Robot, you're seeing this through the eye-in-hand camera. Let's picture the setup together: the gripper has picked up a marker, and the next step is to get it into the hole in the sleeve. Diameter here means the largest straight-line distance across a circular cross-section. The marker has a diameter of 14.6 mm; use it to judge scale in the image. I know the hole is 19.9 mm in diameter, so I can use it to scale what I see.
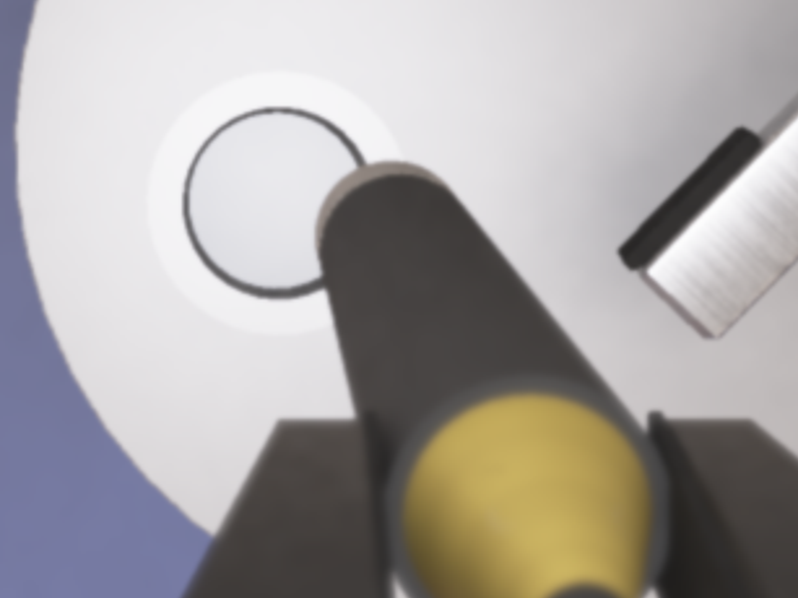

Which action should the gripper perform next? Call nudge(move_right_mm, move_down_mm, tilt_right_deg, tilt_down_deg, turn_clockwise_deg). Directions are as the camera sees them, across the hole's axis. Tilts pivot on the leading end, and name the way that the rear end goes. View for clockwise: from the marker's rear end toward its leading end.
nudge(-10.5, -2.8, 0, -7, 0)

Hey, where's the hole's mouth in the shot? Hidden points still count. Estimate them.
(279, 203)

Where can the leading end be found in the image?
(389, 234)

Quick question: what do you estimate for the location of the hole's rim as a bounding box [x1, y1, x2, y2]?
[182, 106, 375, 299]

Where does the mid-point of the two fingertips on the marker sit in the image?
(510, 484)

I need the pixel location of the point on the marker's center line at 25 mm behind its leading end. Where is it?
(411, 277)

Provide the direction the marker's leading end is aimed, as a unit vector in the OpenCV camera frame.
[-0.03, -0.12, 0.99]

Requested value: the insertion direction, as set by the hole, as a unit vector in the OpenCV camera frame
[-0.02, 0.00, 1.00]

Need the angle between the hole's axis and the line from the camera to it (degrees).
1

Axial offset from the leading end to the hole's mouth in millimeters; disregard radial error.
Unclear from nearly end-on: roughly 1 to 23 mm. A side view would help.

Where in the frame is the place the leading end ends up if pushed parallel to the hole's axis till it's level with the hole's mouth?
(381, 230)
